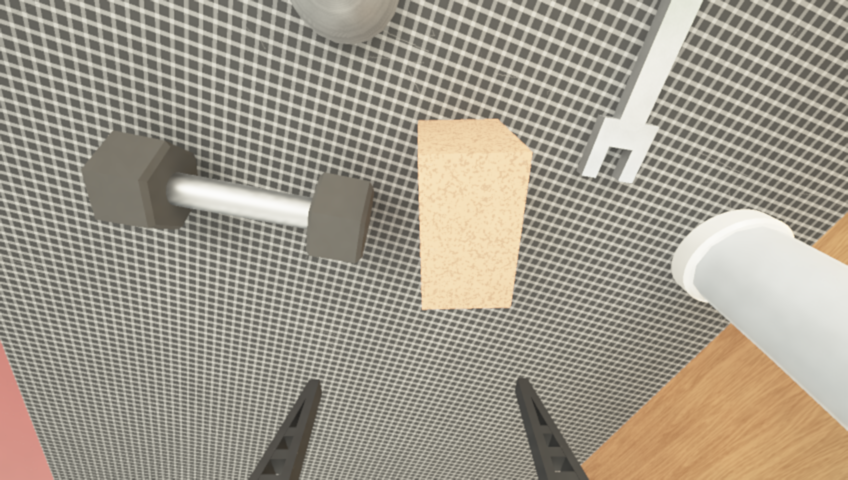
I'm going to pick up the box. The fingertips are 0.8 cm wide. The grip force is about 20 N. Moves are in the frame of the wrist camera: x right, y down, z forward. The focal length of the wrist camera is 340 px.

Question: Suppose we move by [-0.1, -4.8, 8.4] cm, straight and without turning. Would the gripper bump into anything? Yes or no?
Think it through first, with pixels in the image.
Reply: Path of the gripper's tip: [418, 385] to [418, 256]
Height above the table: 17.4 cm to 7.7 cm
After 8.5 cm, a finger hits the box at [488, 272].
Answer: Yes
